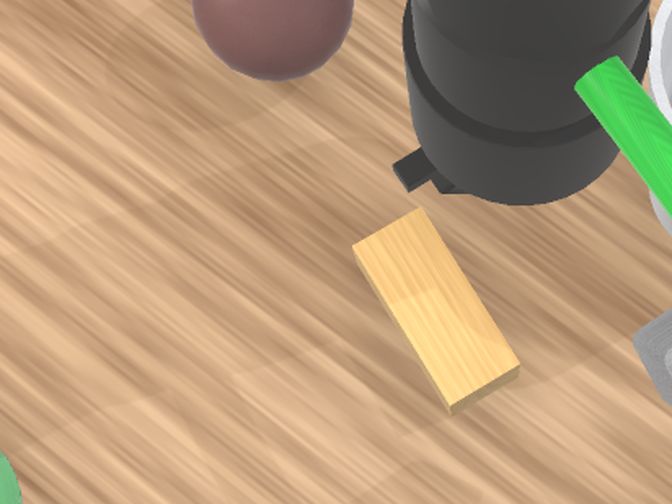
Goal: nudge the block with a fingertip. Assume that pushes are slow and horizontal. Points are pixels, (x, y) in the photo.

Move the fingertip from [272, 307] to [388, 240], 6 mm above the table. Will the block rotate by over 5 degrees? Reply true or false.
true
